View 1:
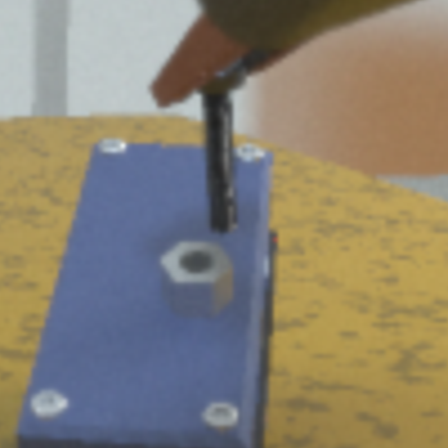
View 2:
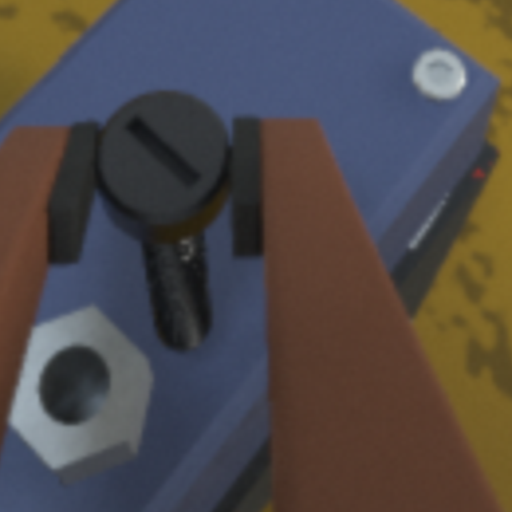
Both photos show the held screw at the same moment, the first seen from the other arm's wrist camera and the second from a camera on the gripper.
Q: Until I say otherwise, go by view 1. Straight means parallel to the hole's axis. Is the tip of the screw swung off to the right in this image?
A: Yes.
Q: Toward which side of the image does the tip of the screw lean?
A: Right
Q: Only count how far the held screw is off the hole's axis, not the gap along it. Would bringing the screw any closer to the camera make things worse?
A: No
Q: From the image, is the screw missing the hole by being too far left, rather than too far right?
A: No
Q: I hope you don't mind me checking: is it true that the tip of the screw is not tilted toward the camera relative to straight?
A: No
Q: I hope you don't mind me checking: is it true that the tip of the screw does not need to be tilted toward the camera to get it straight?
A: Yes
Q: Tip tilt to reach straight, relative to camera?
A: 5° away from the camera.
